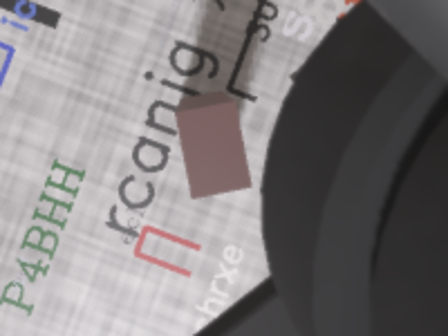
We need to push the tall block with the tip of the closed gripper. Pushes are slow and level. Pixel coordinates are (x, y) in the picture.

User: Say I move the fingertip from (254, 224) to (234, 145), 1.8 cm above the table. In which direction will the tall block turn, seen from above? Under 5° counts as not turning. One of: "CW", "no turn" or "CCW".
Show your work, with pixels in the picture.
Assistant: In the picture, it goes mostly up.
The center of mass is at (209, 134). Projected to the push's height, it's at (207, 127).
The push's line passes right of the center of mass.
Pushing up, right of the center of mass, turns it counterclockwise.
Answer: CCW
